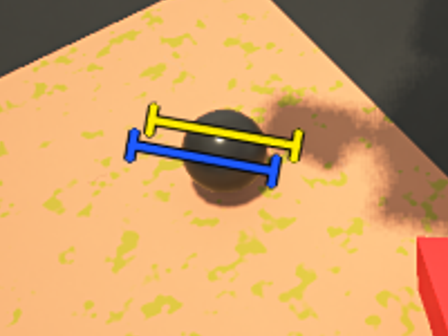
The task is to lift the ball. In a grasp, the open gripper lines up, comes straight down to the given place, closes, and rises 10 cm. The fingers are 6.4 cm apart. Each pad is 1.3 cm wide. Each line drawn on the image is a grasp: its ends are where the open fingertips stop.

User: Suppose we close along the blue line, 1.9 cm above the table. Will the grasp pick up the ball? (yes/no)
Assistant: yes
